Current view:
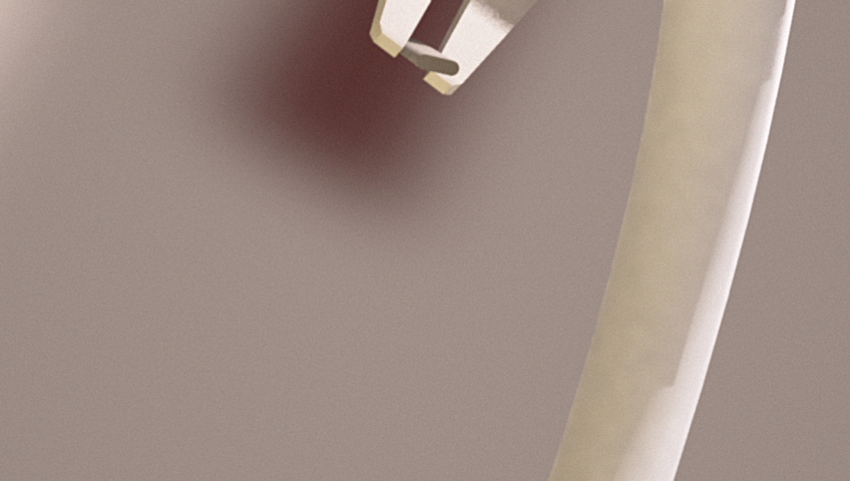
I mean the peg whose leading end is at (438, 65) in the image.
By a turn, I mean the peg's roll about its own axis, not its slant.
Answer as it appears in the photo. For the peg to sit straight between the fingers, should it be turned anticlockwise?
no

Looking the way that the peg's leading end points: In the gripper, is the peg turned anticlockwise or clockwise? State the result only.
clockwise
